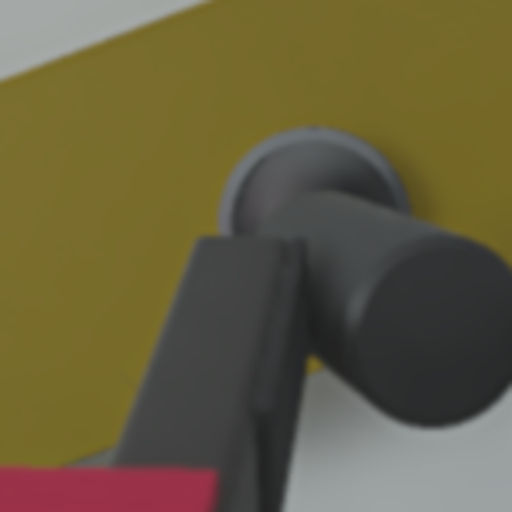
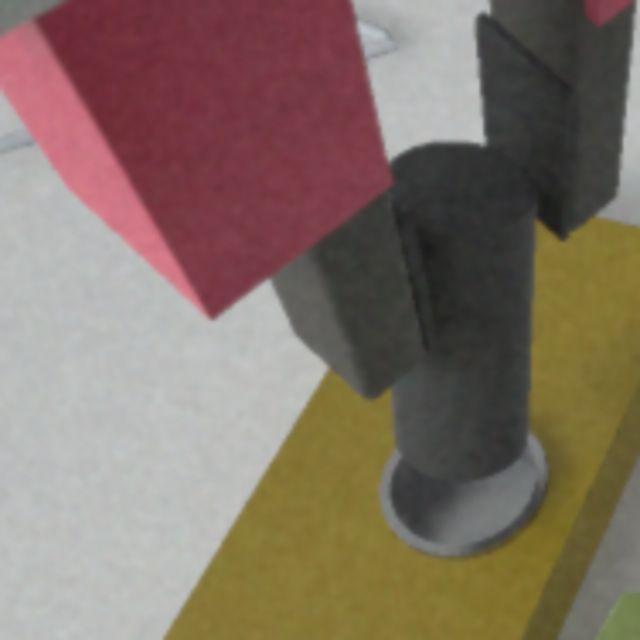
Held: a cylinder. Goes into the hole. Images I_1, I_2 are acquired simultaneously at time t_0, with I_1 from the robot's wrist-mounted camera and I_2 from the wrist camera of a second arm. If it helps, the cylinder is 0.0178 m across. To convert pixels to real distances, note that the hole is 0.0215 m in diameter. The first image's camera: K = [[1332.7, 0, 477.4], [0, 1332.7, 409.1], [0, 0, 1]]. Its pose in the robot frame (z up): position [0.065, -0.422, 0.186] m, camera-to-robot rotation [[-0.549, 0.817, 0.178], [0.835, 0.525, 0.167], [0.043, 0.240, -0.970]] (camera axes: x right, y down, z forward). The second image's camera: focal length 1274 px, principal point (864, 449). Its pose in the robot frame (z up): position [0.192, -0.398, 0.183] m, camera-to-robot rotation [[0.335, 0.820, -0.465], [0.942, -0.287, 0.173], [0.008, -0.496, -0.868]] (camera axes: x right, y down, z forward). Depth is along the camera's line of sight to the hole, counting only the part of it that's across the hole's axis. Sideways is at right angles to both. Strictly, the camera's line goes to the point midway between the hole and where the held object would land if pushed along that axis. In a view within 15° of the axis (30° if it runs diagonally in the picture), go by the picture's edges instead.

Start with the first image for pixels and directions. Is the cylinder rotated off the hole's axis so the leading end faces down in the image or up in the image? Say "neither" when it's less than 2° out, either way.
neither
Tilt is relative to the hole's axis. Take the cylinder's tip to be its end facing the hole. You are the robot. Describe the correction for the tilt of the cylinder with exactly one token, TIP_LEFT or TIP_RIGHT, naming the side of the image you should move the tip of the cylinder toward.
TIP_RIGHT
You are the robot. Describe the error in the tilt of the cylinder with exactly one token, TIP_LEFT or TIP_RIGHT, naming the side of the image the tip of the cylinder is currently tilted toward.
TIP_LEFT
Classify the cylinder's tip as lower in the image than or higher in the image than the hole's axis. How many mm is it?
lower, 3.3 mm
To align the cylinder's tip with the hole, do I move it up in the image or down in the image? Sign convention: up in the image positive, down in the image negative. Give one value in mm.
3.3
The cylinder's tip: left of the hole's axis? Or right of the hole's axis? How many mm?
right, 1.5 mm
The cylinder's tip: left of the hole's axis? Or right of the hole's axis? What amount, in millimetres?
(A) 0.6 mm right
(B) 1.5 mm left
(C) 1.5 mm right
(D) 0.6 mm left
C
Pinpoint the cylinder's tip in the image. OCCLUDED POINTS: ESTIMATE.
(320, 266)
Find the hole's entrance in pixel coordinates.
(315, 226)
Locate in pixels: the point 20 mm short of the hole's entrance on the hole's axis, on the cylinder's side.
(302, 244)
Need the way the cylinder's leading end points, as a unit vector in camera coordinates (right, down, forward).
[-0.36, -0.24, 0.90]
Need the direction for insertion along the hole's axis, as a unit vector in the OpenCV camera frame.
[-0.04, -0.24, 0.97]
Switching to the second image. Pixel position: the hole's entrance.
(463, 479)
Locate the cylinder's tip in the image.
(462, 438)
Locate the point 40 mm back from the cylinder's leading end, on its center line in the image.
(458, 203)
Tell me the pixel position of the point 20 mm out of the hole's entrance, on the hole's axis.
(424, 409)
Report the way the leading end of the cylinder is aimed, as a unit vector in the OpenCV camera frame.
[-0.21, 0.68, 0.70]
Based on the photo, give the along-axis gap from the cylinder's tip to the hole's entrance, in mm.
13.6 mm
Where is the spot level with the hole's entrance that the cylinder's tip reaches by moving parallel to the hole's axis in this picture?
(486, 484)
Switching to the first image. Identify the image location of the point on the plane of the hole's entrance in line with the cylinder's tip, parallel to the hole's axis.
(328, 251)
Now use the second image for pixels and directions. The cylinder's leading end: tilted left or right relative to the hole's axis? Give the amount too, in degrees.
left, 18°
